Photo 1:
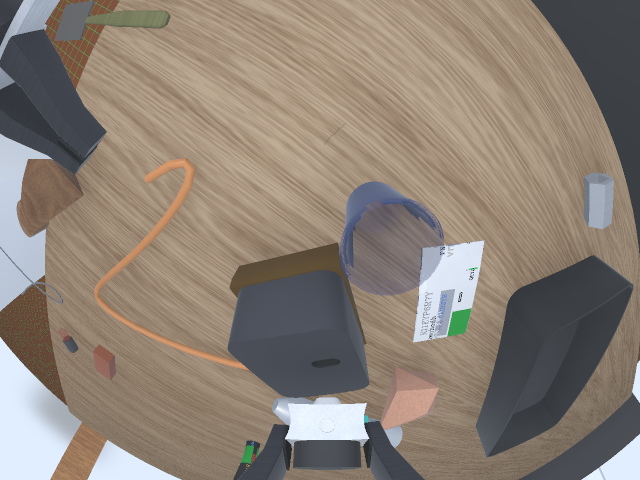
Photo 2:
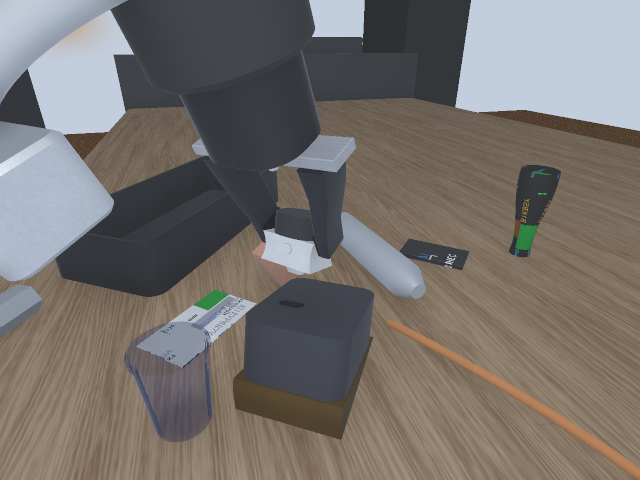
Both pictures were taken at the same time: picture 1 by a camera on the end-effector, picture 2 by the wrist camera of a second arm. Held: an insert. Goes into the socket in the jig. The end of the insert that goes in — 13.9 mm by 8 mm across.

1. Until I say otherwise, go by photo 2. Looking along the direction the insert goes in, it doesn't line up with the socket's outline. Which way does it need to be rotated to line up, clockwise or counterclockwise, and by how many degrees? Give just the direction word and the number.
counterclockwise 15

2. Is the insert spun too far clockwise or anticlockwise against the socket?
clockwise

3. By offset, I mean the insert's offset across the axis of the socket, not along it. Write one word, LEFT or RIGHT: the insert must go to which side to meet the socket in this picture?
LEFT

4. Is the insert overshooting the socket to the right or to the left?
right

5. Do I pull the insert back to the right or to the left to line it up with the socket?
left

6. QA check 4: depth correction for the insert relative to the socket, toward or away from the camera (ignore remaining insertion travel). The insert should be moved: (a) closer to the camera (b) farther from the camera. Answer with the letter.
a

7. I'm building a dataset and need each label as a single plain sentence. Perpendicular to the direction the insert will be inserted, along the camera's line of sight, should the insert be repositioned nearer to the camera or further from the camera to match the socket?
It should be repositioned nearer to the camera.

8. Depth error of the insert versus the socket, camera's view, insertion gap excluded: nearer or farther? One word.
farther

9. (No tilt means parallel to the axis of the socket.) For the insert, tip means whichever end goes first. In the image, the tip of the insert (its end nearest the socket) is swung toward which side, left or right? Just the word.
left

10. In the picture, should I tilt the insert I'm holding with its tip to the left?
No
